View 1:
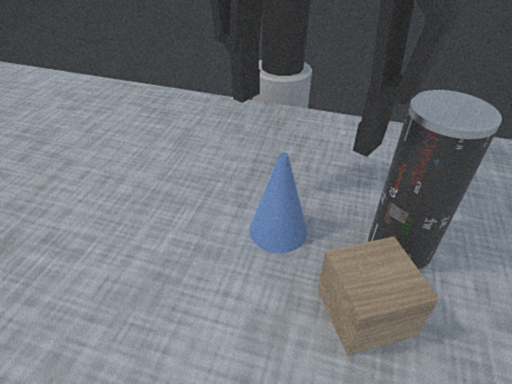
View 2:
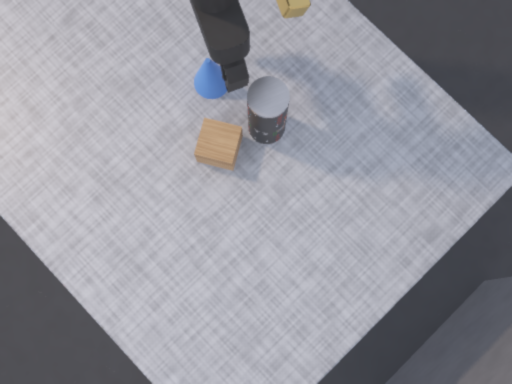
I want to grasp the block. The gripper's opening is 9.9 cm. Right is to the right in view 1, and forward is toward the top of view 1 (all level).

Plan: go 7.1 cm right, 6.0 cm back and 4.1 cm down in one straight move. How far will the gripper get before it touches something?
About 0.9 cm
